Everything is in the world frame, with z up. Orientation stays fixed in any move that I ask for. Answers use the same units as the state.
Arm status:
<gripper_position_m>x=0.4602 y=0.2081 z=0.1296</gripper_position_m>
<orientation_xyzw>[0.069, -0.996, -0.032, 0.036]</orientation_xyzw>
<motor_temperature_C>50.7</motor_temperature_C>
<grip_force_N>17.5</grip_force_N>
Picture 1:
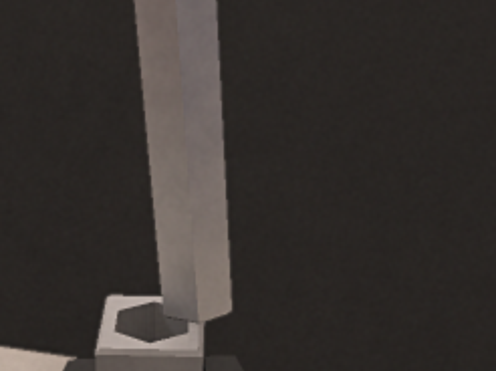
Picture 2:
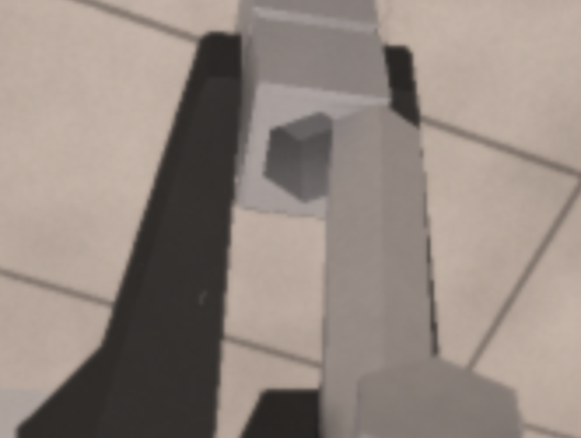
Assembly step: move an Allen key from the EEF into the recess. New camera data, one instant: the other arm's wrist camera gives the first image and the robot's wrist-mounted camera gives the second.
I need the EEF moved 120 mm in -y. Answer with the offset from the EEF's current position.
x=0.0000 y=-0.1200 z=0.0000
